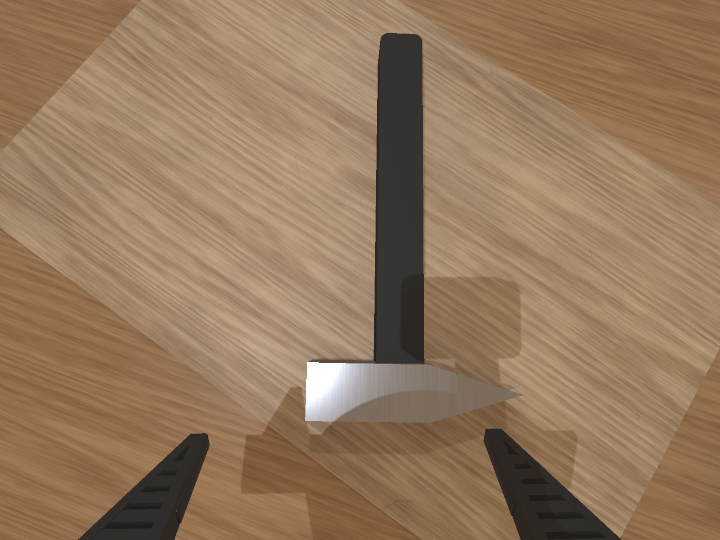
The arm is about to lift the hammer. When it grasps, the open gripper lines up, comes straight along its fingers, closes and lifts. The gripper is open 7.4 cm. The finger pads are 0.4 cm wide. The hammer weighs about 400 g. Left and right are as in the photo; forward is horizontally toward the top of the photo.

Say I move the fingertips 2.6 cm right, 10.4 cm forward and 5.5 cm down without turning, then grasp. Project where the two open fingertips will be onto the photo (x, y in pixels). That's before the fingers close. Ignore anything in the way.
(323, 160) and (488, 161)

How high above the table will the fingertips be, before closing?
3.9 cm

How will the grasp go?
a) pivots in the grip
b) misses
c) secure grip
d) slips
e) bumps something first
b
